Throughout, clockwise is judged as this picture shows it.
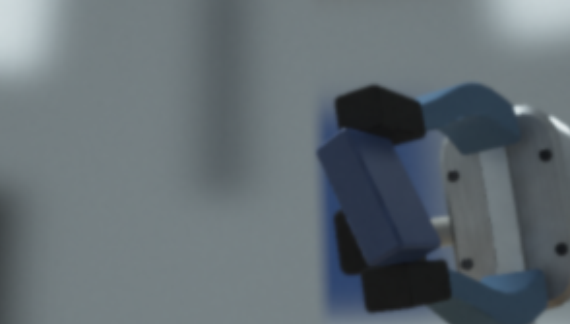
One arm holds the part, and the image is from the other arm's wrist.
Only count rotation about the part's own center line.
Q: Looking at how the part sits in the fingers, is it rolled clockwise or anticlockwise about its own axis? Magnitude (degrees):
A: Anticlockwise, 19°
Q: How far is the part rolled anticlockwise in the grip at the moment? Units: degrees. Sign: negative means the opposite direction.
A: 19
